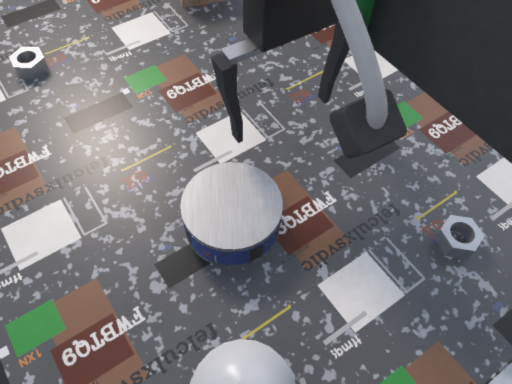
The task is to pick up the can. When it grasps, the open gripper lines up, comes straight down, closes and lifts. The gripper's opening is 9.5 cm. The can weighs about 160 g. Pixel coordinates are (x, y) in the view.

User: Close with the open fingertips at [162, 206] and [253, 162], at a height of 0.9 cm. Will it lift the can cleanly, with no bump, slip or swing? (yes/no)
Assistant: no
